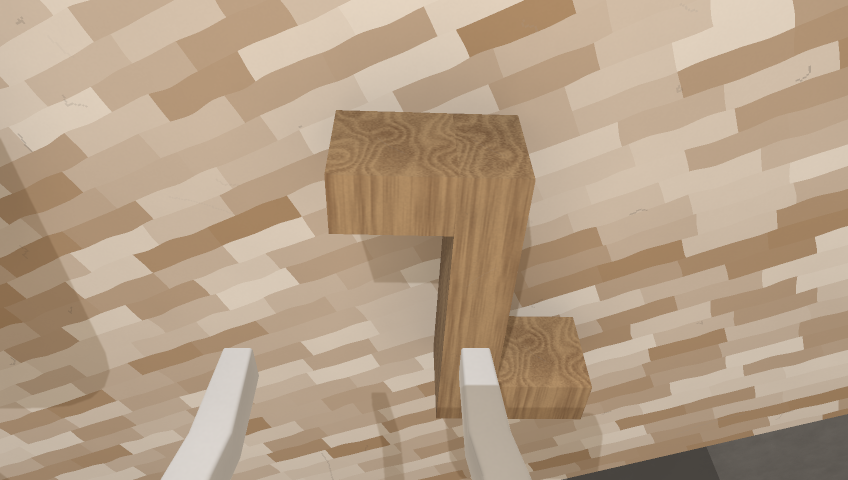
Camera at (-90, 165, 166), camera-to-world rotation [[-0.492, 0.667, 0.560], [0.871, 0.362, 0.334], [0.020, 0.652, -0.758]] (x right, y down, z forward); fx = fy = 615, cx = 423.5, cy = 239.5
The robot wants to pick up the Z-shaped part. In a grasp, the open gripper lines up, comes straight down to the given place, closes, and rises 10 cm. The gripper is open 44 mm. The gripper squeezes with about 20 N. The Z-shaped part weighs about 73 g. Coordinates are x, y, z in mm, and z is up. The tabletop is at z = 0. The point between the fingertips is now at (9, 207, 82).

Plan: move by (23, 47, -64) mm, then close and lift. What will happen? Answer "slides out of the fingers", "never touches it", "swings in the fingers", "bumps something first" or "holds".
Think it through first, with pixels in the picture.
Open fingertips: (401, 290) and (530, 290)
Their height above the table: 18 mm
Way in: clear.
The fingers overlap it by 16 mm from their tips.
Width at the pads: 19 mm
Once gripped, the pads press on it head-on.
Weight: about 73 g
Center of mass: (472, 282), 2 mm horizontally from the middle of where it's gripped
The pads can hold that.
Answer: holds

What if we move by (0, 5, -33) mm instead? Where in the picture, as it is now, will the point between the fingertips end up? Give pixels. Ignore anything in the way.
(382, 267)

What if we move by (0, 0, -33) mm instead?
(366, 259)

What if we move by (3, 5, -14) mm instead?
(373, 328)
